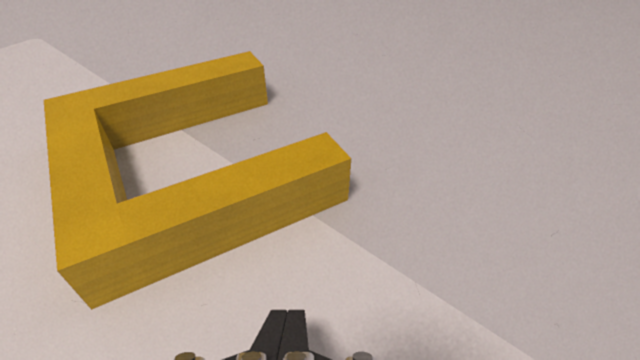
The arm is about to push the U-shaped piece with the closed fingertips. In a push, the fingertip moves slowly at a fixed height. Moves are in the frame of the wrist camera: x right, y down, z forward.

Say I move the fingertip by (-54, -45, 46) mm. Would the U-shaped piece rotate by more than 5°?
No

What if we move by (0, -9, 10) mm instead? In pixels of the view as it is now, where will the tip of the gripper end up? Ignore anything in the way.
(290, 296)

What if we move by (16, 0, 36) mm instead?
(333, 298)

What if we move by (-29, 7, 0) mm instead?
(199, 354)

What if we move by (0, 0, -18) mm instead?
(282, 358)
